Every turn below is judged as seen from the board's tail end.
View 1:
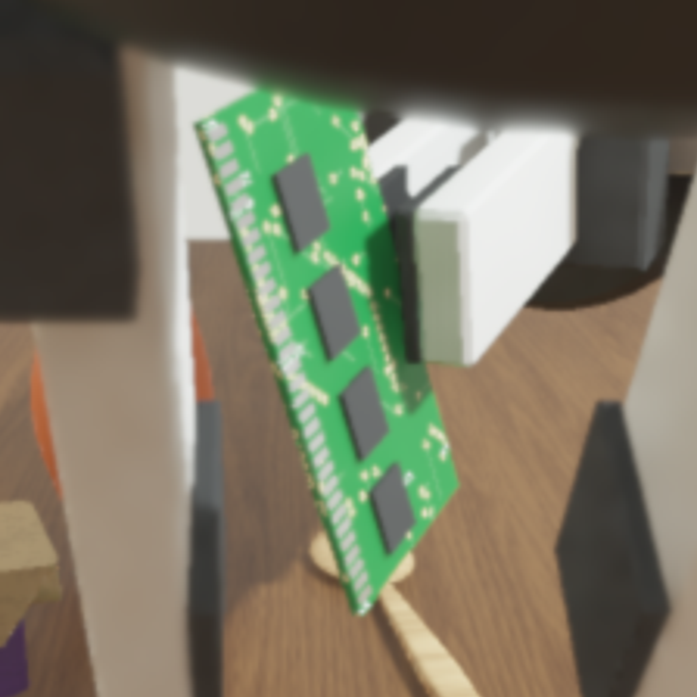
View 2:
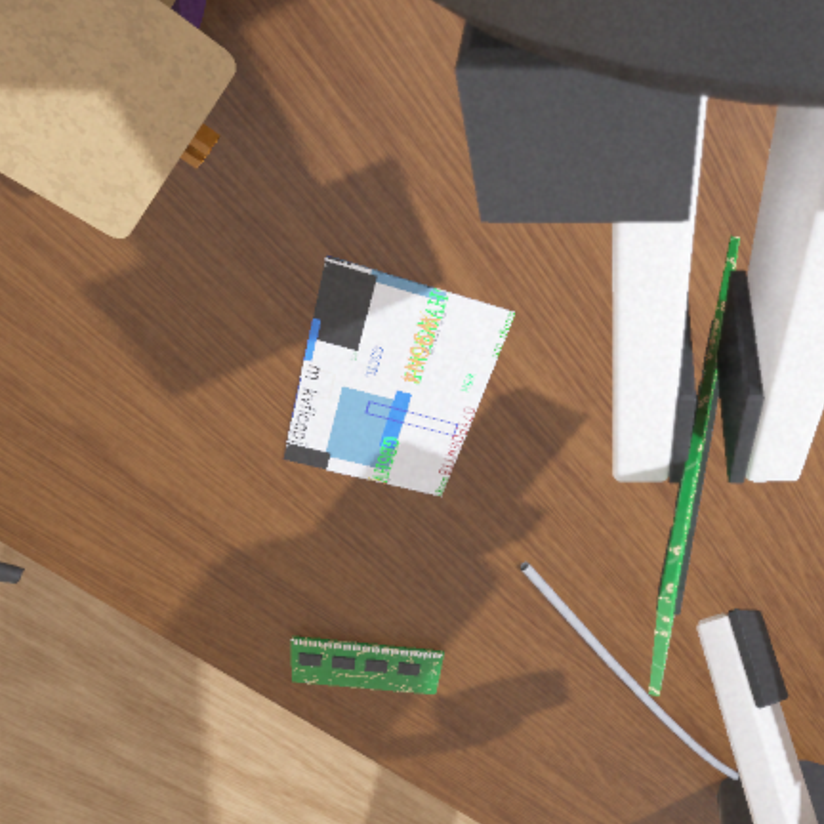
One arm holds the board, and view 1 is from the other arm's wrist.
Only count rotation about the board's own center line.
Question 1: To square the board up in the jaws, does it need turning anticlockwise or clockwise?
Anticlockwise
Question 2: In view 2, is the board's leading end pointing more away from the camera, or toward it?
Away
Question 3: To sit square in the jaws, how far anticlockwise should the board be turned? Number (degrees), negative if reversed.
12.6
